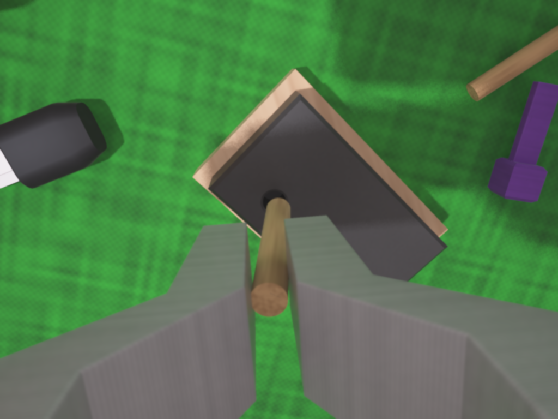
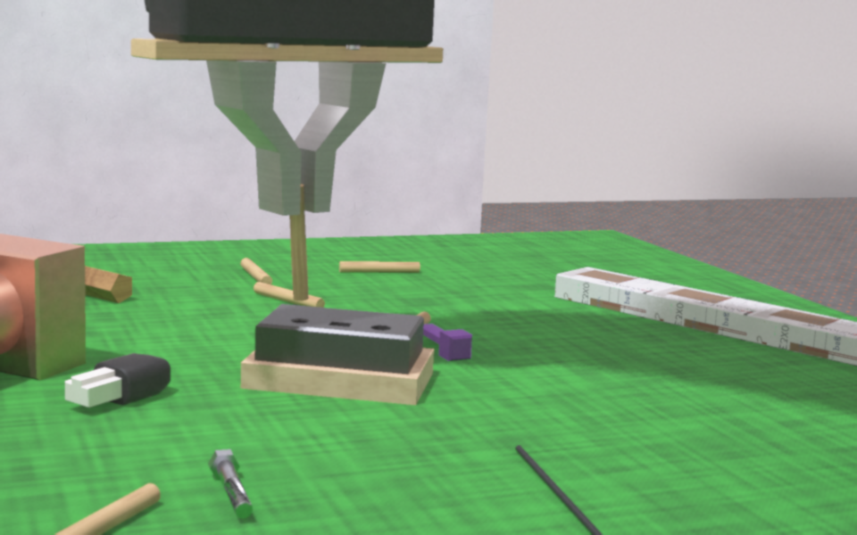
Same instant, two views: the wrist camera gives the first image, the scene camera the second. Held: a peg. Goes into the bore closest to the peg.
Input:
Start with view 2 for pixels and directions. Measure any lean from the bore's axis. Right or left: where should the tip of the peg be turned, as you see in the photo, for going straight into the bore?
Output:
left
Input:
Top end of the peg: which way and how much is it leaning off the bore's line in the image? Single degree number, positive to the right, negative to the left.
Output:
-4°
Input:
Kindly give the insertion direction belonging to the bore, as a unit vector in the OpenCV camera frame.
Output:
[-0.05, 0.98, 0.20]
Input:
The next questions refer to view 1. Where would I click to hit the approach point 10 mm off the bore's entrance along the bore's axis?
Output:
(276, 215)
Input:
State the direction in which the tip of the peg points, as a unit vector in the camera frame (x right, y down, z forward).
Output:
[0.03, -0.31, 0.95]
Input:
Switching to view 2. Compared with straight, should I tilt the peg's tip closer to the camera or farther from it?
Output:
Closer to the camera.
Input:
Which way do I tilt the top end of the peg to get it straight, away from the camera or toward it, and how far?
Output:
Away from the camera, 3 degrees
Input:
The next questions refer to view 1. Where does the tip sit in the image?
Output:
(278, 209)
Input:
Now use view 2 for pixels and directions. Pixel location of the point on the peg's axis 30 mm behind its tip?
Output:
(297, 219)
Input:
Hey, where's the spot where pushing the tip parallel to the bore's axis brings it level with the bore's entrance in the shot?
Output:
(300, 320)
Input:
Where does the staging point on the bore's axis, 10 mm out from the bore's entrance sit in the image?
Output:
(300, 294)
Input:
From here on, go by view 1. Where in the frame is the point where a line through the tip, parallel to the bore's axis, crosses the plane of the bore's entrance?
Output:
(276, 199)
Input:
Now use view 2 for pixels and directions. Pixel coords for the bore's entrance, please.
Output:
(300, 320)
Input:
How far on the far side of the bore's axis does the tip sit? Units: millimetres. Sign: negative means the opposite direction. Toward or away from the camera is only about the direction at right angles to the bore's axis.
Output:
0.9
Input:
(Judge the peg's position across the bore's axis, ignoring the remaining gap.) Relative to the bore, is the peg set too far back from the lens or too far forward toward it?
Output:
Too far back from the lens, 0.9 mm.
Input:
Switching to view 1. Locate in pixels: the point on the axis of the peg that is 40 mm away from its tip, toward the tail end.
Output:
(269, 291)
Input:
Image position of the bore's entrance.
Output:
(274, 202)
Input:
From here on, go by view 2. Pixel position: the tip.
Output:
(300, 298)
